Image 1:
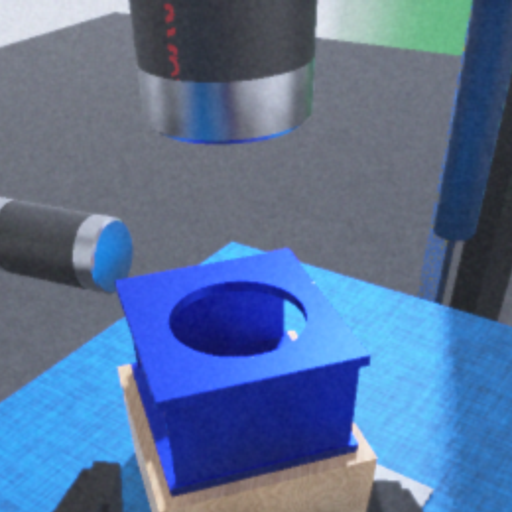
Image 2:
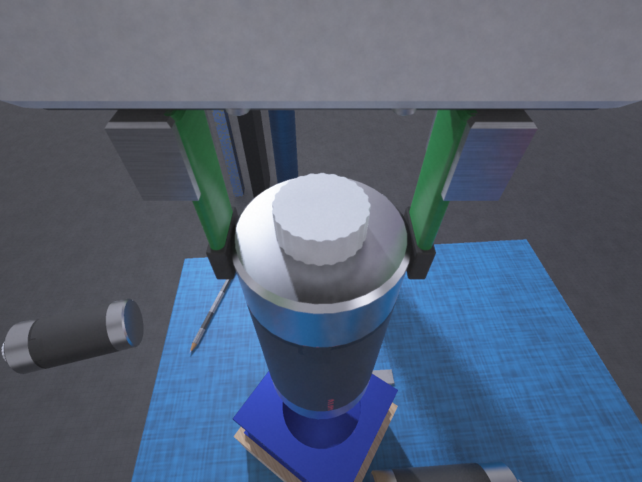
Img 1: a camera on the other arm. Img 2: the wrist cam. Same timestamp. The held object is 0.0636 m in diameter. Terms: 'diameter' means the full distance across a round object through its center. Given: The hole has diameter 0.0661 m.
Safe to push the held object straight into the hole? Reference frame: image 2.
Yes. It's lined up and straight, so push it straight in.
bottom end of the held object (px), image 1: (228, 115)
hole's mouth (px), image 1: (237, 316)
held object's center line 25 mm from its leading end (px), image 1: (224, 37)
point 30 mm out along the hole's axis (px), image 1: (235, 257)
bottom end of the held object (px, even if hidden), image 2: (320, 365)
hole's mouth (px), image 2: (321, 403)
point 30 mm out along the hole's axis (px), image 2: (321, 392)
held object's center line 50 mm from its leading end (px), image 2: (320, 331)
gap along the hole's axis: 87.5 mm
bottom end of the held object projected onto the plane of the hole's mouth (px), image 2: (320, 403)
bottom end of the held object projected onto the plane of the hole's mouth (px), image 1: (236, 316)

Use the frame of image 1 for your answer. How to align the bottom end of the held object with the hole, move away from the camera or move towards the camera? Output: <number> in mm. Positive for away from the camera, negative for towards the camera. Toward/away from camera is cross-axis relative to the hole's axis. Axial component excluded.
-0.3
